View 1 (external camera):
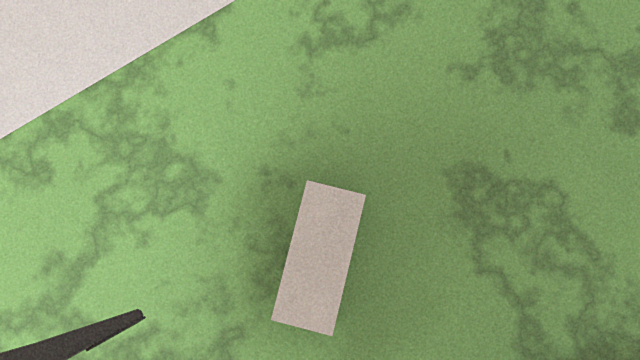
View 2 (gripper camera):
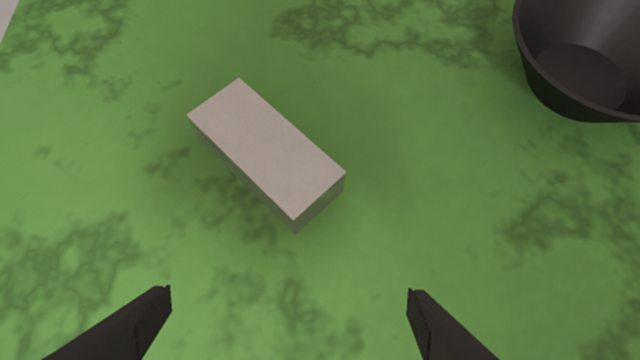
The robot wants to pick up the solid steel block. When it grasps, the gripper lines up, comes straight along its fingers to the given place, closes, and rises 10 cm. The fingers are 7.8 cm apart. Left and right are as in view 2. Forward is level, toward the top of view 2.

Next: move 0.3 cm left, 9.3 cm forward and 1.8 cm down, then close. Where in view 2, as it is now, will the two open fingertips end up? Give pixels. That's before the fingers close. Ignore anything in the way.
(208, 101) and (372, 104)

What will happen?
The fingers miss it, and close on air.

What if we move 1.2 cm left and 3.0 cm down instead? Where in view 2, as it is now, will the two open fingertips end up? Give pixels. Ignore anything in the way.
(166, 310) and (362, 312)

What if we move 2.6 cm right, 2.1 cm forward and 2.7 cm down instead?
(264, 257) and (451, 259)

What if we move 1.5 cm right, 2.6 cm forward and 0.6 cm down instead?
(229, 230) and (437, 233)

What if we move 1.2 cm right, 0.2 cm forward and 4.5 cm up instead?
(160, 258) and (497, 263)
